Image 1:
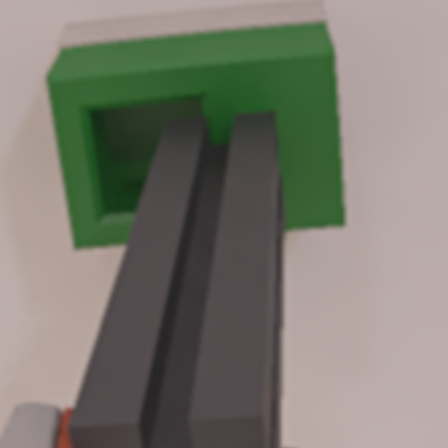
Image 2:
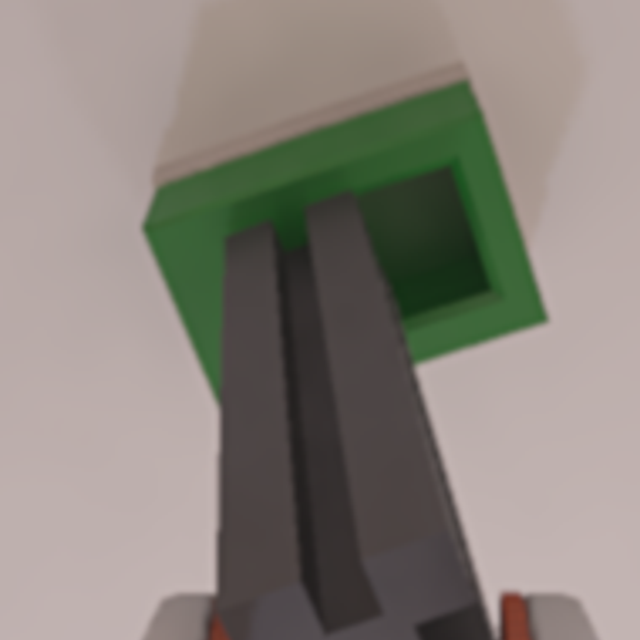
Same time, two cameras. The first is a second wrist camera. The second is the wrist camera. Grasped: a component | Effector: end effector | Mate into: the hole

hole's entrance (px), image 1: (151, 160)
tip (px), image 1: (227, 166)
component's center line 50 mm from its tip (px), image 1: (209, 283)
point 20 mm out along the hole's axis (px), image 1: (144, 200)
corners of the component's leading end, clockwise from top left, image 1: (167, 120), (275, 110), (285, 211), (180, 219)
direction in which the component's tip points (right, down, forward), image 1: [0.09, -0.50, 0.86]
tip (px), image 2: (311, 272)
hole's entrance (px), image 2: (405, 253)
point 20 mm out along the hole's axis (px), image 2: (414, 300)
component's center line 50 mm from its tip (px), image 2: (332, 409)
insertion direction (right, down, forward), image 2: [-0.04, -0.48, 0.87]
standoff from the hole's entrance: 1 mm
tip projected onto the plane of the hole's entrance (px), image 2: (311, 270)
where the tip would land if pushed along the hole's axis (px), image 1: (227, 164)

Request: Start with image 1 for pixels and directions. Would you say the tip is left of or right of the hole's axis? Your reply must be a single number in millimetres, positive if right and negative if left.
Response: 14

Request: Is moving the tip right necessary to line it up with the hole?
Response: no

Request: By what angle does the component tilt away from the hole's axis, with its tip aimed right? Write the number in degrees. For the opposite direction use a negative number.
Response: 3

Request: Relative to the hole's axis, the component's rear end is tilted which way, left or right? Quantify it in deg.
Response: left, 3°

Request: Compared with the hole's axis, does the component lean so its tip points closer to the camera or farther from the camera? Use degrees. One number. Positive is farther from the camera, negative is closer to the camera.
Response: 0
